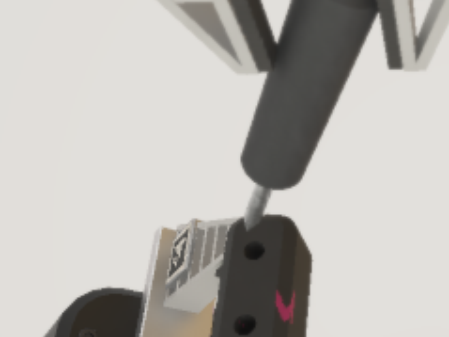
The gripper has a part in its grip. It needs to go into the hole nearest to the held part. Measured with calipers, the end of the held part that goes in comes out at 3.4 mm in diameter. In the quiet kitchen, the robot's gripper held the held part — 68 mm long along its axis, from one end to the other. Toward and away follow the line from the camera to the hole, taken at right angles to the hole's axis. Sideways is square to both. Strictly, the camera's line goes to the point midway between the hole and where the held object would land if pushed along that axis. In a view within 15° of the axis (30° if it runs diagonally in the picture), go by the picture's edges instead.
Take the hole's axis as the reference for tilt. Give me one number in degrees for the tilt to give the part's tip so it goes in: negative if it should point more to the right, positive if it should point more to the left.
-25.3°
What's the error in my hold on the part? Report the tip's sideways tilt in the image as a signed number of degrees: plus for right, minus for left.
-25.3°
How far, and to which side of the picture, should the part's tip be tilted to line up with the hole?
25.3° to the right
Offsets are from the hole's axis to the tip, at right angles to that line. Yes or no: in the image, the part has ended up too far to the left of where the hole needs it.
No
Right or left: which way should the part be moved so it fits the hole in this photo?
left
